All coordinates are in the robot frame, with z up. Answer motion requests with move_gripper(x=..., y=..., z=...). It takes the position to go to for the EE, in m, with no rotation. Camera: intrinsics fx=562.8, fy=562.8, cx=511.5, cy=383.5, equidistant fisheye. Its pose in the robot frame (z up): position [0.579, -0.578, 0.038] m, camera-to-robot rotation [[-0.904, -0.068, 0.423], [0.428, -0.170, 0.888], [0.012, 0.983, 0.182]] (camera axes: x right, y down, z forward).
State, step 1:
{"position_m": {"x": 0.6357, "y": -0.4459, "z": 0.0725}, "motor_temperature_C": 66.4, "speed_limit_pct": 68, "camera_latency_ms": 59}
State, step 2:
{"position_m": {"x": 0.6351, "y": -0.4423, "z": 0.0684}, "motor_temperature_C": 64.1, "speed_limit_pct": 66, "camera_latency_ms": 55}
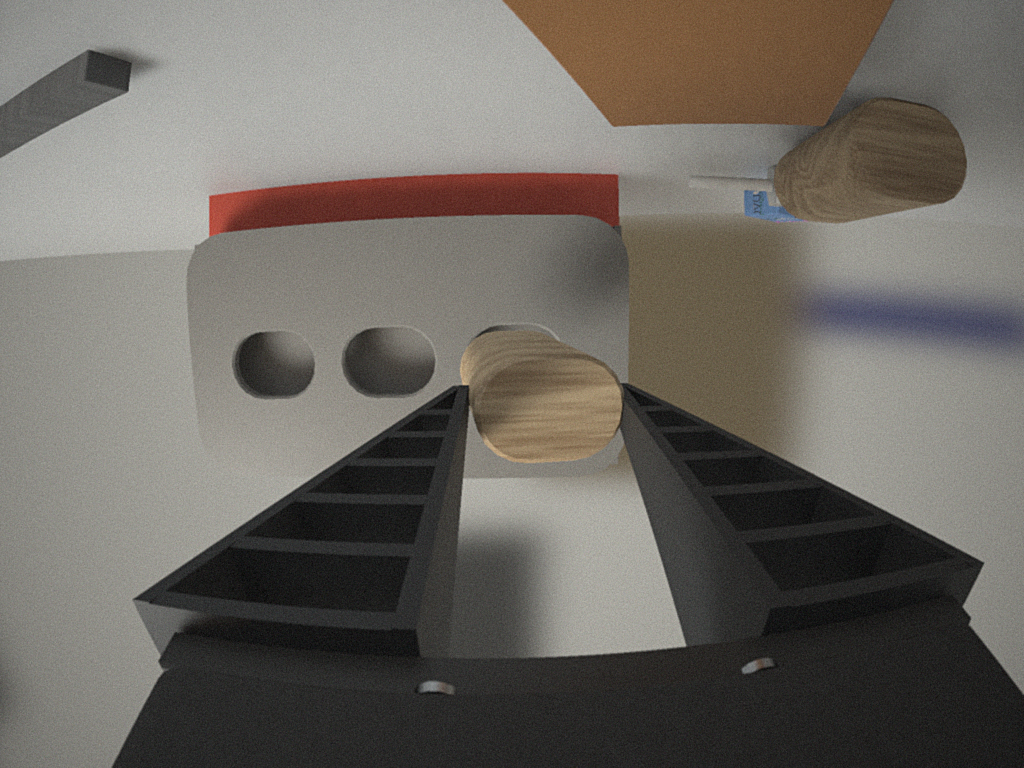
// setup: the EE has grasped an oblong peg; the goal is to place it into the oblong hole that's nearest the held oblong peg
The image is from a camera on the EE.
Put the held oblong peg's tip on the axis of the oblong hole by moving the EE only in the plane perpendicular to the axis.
move_gripper(x=0.6337, y=-0.4416, z=0.0705)

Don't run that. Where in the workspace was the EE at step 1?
{"x": 0.6357, "y": -0.4459, "z": 0.0725}
